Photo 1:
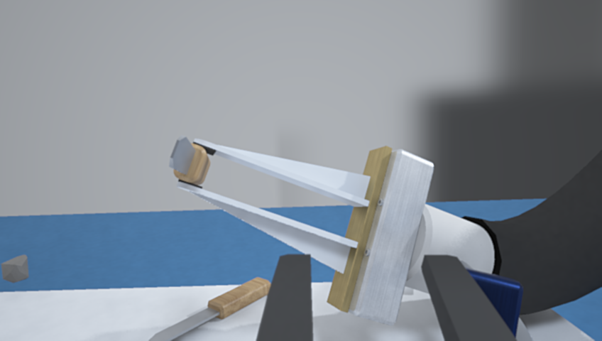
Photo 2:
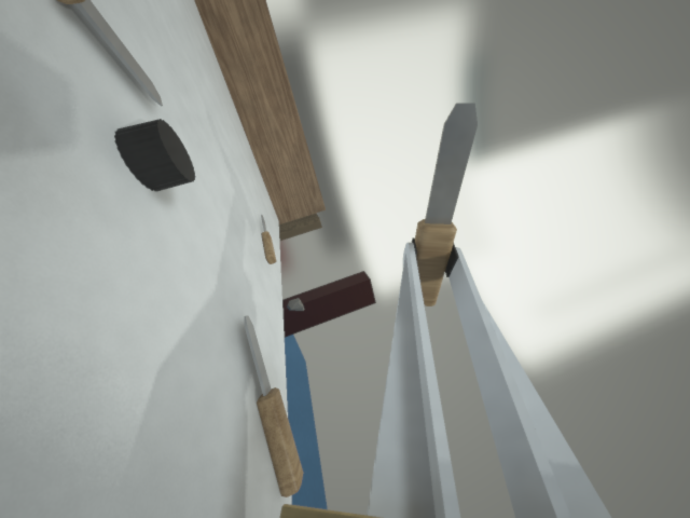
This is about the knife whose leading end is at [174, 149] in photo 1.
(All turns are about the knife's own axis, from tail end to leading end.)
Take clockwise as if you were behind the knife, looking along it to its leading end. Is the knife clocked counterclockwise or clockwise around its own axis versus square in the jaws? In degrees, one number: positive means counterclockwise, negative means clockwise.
0

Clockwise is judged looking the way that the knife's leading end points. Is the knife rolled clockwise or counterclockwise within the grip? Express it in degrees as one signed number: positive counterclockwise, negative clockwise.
0

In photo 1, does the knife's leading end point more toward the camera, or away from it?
toward
